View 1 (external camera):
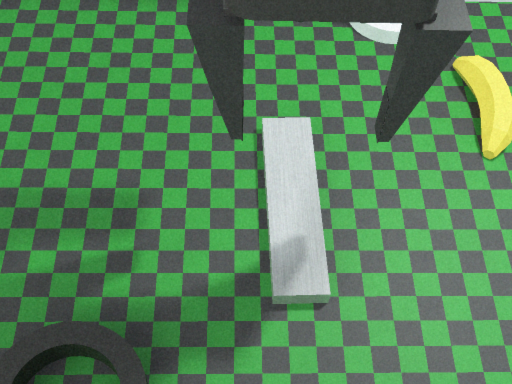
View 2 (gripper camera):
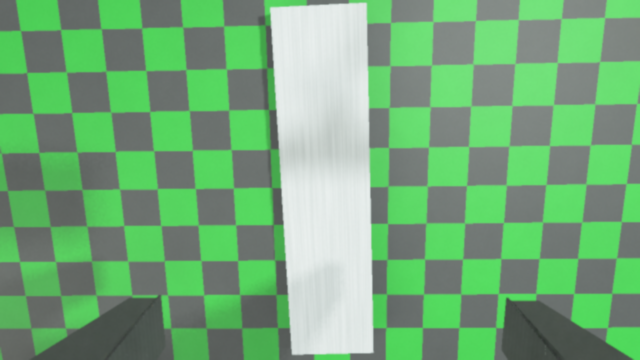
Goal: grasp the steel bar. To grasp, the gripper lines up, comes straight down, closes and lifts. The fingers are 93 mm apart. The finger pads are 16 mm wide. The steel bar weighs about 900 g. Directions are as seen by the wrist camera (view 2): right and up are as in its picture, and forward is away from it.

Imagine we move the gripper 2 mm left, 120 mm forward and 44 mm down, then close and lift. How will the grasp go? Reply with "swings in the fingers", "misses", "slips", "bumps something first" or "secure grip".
swings in the fingers

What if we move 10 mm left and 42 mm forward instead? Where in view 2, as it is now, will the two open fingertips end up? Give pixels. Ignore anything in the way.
[178, 284] and [428, 285]

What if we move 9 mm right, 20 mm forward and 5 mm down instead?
[215, 315] and [506, 317]

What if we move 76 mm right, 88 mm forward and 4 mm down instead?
[388, 269] and [585, 270]

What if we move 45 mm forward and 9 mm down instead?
[206, 305] and [452, 307]

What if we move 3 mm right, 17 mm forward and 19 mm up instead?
[193, 242] and [491, 243]

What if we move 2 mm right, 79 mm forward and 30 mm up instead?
[229, 200] and [433, 200]

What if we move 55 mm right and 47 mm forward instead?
[350, 281] and [596, 283]
